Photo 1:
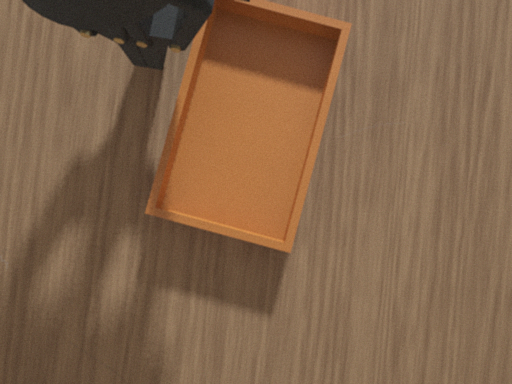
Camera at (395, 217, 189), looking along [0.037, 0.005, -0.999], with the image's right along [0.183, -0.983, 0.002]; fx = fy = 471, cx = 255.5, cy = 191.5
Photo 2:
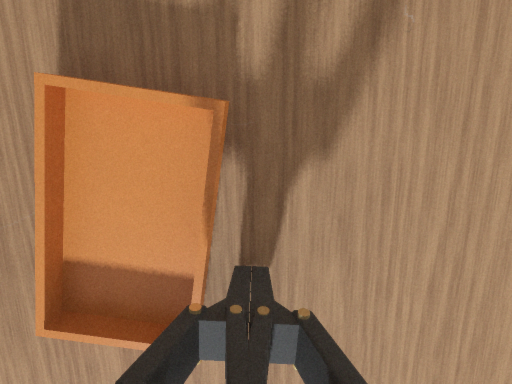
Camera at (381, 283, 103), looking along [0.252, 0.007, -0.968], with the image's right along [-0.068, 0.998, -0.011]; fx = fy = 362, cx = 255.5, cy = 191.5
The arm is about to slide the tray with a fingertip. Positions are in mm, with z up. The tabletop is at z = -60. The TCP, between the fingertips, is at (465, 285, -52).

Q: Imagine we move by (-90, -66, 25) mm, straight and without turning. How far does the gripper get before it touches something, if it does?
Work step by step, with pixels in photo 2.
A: Path of the gripper's tip: (250, 283) to (74, 70)
Height above the table: 8 mm to 33 mm
After 19 mm, a finger hits the tray at (207, 242).
Answer: About 19 mm

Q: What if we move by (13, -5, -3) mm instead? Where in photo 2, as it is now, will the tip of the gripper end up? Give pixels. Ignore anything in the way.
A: (239, 303)

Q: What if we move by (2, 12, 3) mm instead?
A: (275, 291)

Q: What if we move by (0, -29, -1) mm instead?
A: (189, 278)

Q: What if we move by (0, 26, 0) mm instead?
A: (305, 286)

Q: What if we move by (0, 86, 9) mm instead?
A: (441, 306)
